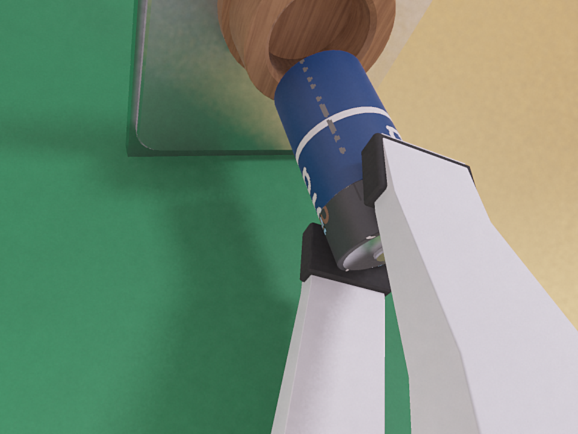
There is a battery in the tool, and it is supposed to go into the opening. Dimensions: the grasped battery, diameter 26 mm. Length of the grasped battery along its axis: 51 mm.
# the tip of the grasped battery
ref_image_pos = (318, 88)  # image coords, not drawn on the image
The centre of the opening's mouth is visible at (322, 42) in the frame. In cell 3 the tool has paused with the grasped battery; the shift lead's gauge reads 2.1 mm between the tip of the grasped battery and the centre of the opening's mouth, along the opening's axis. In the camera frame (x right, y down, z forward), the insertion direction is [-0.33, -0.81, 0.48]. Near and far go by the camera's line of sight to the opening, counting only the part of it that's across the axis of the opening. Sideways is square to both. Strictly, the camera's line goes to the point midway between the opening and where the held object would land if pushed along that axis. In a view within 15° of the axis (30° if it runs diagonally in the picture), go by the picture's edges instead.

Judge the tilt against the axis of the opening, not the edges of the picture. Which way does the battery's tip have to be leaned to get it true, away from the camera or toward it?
Away
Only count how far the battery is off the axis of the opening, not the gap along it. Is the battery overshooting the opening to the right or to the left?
left
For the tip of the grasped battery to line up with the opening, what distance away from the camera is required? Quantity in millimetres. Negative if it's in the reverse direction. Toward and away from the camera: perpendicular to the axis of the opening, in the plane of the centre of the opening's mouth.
-10.9
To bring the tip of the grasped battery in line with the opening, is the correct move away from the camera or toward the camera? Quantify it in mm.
Toward, 10.9 mm
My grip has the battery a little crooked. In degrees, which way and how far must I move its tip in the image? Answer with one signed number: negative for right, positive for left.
3°
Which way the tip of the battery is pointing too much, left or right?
It points too much to the right.
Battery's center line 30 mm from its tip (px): (358, 175)
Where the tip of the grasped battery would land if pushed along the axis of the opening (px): (315, 83)
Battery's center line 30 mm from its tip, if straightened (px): (363, 170)
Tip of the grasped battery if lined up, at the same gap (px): (325, 47)
